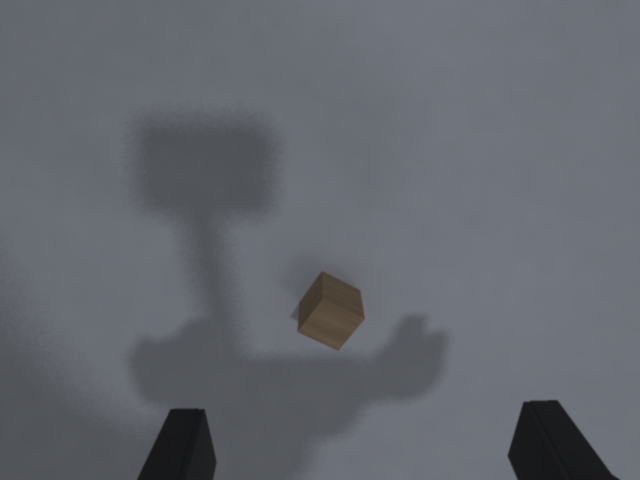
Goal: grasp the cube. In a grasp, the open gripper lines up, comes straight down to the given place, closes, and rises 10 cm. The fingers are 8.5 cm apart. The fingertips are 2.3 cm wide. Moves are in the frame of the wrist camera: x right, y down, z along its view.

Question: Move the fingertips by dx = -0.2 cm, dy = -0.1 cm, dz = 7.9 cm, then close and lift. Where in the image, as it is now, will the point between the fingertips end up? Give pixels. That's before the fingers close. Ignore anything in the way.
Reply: [341, 353]

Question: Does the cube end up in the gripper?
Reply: No
